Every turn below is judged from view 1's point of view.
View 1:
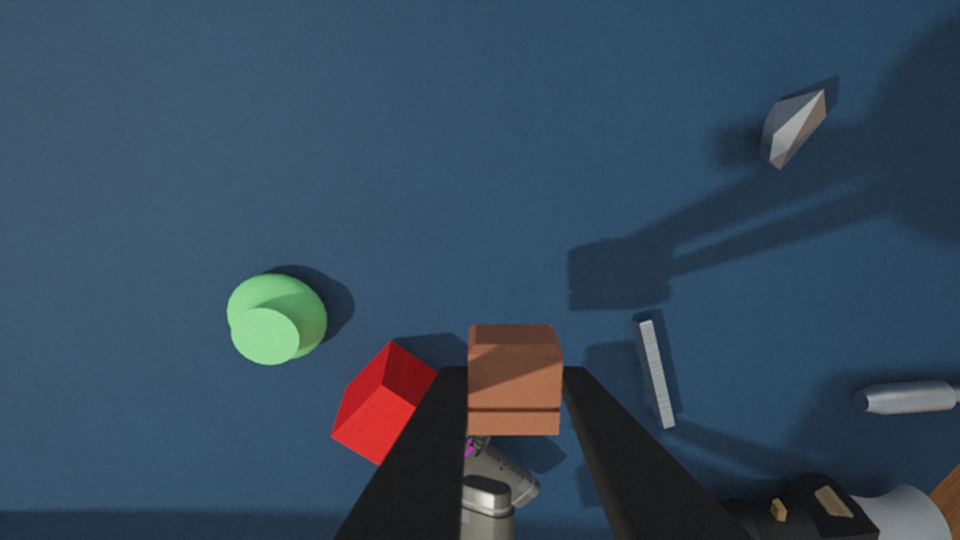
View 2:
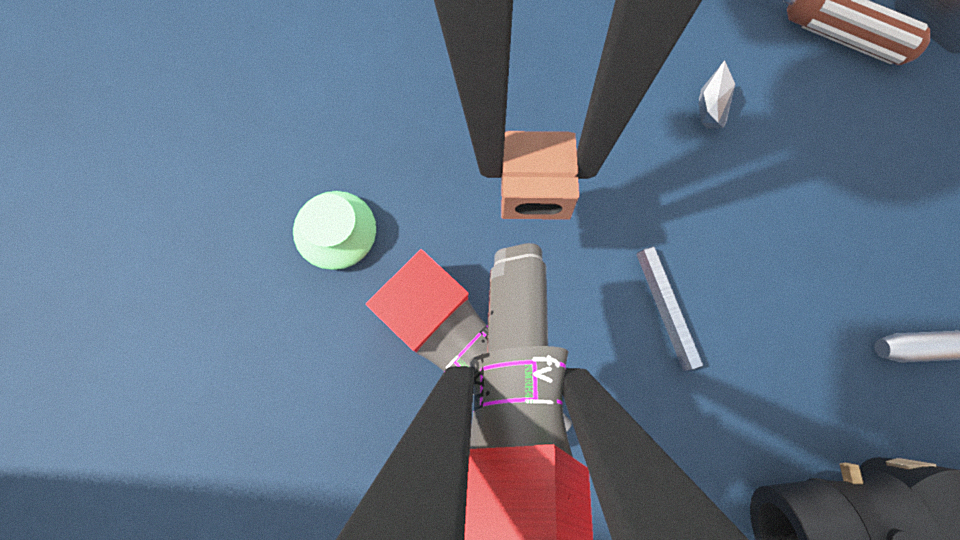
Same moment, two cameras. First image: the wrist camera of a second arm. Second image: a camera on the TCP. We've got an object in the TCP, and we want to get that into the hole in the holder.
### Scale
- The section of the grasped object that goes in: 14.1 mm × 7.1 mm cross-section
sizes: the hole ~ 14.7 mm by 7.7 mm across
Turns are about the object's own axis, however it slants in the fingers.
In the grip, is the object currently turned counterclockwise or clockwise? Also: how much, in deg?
clockwise, 26 deg
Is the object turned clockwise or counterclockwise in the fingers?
clockwise
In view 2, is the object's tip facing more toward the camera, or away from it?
away
